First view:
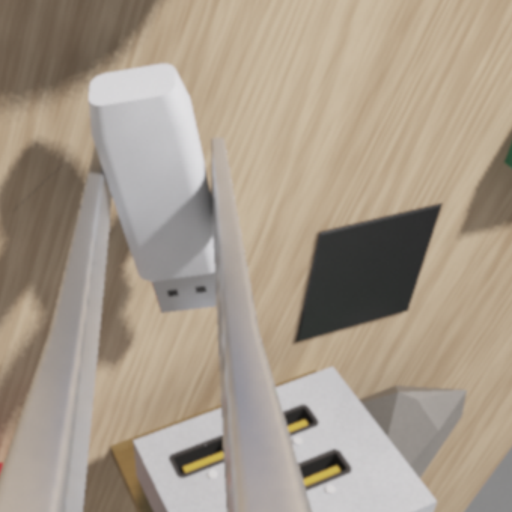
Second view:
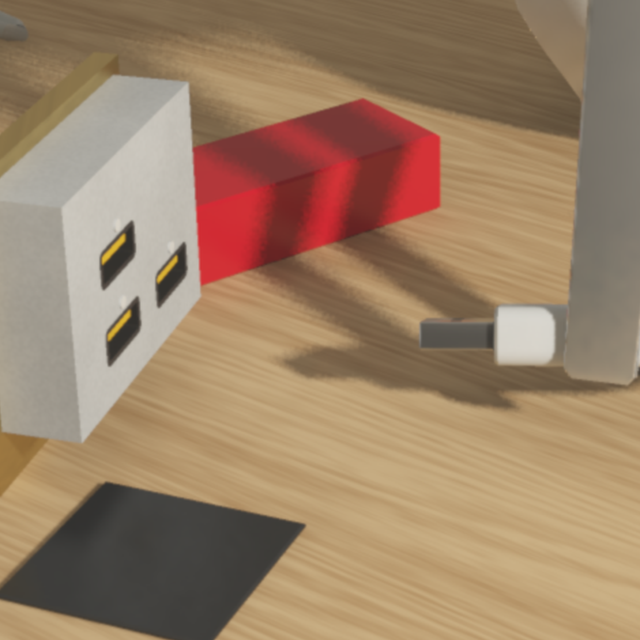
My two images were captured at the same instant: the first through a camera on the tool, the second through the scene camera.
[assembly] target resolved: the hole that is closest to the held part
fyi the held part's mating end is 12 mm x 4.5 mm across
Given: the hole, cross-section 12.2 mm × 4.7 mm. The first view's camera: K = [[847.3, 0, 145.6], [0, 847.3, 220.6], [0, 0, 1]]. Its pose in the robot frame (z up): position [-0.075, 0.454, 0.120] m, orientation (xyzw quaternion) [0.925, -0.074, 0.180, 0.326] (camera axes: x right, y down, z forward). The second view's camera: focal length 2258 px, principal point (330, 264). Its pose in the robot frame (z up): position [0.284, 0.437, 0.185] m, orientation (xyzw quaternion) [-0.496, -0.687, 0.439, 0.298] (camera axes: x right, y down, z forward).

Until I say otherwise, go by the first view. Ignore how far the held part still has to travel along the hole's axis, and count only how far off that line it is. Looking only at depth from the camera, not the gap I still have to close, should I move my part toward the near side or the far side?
Toward the near side.

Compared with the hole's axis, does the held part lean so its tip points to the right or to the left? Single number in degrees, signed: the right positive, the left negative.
+9

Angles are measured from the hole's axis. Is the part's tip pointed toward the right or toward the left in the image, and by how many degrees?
Toward the right, 9°

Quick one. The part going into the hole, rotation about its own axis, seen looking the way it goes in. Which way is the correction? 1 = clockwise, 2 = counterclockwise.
2

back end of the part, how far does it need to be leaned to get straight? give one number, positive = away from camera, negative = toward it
+6°

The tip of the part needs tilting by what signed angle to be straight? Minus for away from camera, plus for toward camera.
+6°
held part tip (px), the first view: (191, 301)
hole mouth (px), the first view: (202, 456)
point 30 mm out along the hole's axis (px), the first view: (202, 366)
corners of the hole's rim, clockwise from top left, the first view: (172, 457), (222, 438), (232, 455), (181, 474)
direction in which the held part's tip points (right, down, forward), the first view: [0.21, 0.69, 0.69]
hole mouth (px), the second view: (171, 274)
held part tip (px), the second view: (422, 333)
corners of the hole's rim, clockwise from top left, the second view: (183, 246), (185, 271), (158, 303), (157, 277)
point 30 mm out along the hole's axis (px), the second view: (343, 295)
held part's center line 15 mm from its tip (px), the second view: (515, 334)
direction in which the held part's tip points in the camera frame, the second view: [-0.99, -0.01, 0.13]
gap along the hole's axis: 43 mm
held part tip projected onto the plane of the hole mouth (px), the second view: (172, 302)
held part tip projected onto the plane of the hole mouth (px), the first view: (193, 438)

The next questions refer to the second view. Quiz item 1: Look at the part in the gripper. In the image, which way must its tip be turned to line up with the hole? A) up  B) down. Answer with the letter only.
A

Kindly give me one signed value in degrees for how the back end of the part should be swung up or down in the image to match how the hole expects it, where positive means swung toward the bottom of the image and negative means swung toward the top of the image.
+6°

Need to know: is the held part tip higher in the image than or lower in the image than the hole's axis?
lower

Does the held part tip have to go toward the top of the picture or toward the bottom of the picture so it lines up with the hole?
up
